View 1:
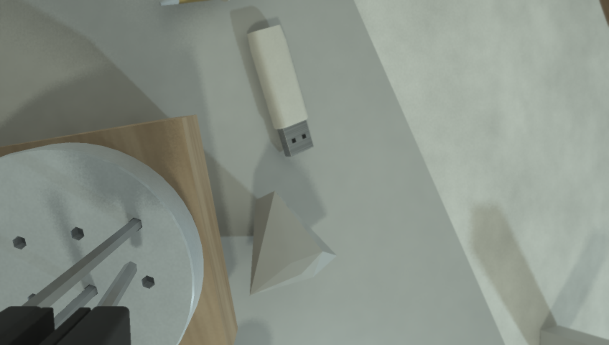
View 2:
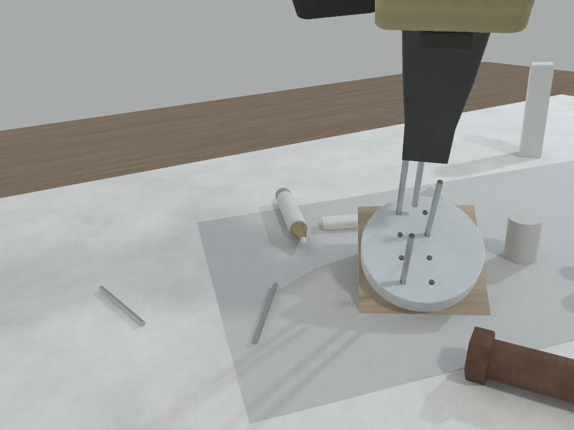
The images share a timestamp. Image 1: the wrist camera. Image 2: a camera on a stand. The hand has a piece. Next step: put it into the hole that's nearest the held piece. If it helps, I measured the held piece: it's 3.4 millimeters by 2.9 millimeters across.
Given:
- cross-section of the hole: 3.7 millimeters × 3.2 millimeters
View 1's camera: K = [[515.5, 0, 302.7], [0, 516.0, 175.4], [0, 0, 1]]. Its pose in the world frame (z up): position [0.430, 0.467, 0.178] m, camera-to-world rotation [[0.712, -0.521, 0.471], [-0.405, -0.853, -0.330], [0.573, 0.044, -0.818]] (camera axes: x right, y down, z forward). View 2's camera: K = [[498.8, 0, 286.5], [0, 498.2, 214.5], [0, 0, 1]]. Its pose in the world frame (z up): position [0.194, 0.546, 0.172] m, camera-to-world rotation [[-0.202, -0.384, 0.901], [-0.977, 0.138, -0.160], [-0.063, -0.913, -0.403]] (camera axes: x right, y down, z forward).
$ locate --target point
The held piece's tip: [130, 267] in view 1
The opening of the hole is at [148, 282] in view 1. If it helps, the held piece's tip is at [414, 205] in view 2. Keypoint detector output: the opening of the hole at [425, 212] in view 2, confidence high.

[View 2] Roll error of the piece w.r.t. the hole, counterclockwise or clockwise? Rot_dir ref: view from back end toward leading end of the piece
clockwise

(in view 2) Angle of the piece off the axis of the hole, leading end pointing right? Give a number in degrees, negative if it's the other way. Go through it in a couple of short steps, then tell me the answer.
Leading end at [414, 205]
30 mm back along its center line: [419, 171]
If it were straight, that would be at [419, 176]
The difference has a component of 1.2 px left
At about 1.89 px/mm, that's 1.2 / 1.89 = 0.6 mm
Its back end leans asin(0.6 / 30) = 1° that way, so its leading end points right
Final answer: +1

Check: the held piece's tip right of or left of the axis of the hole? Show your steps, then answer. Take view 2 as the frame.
Leading end at [414, 205], hole at [425, 212]
Gap along the axis ≈ 8.5 mm
Pushed straight in, it lands at [413, 213]
Its miss has a component of 11.6 px left
Scale that way ≈ 1.7 px/mm
Offset = 11.6 / 1.7 = 6.8 mm
Final answer: left

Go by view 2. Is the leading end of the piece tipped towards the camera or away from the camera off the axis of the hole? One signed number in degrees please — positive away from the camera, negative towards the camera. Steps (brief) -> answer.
If it were straight, the piece would be seen about 33° from end-on
It's seen about 39° from end-on
Its back end leans 39 - 33 = 6° away from the camera, so its leading end points towards the camera
Final answer: -6
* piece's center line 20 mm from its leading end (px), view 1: [111, 299]
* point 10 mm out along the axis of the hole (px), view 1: [136, 297]
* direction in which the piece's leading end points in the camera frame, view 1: [-0.12, -0.15, 0.98]
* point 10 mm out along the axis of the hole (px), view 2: [427, 203]
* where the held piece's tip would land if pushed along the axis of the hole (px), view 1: [141, 256]
